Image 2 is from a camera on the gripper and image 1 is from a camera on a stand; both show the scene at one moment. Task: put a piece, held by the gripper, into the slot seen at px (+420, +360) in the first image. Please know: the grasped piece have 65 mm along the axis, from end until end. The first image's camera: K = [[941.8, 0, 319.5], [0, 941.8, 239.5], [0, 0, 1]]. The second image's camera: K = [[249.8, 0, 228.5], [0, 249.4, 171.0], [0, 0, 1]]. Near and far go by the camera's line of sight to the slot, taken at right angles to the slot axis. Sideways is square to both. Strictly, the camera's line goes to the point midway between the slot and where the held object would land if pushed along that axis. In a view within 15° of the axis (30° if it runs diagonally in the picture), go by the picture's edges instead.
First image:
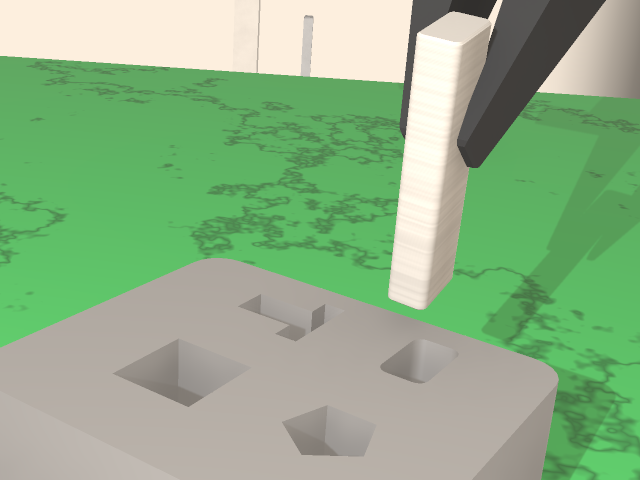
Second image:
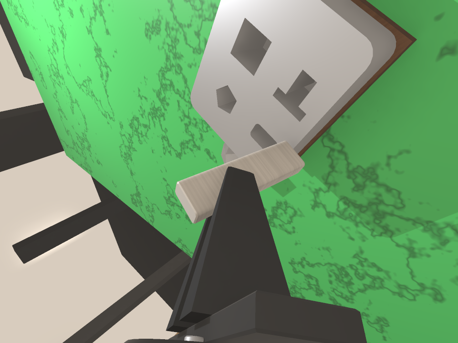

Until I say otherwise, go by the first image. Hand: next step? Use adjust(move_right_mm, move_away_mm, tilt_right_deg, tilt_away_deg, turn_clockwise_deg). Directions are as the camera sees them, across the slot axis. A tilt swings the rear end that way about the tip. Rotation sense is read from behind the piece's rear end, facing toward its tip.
adjust(1.8, -23.8, -1, 11, 3)

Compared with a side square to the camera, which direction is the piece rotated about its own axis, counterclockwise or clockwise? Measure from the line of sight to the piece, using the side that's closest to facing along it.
clockwise
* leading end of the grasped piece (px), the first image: (420, 287)
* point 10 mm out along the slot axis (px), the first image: (424, 319)
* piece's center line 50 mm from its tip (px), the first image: (445, 96)
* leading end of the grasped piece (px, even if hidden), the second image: (291, 156)
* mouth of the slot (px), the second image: (263, 139)
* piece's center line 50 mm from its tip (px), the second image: (215, 189)
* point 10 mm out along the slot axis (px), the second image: (253, 144)
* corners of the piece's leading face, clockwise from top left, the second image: (285, 140), (305, 163), (297, 172), (278, 150)
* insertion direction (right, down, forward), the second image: [0.67, -0.41, 0.62]
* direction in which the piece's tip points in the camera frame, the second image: [0.81, -0.33, 0.49]
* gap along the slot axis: 0.69 cm
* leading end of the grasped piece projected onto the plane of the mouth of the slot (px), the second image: (297, 152)
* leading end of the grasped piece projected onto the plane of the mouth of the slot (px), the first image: (417, 313)
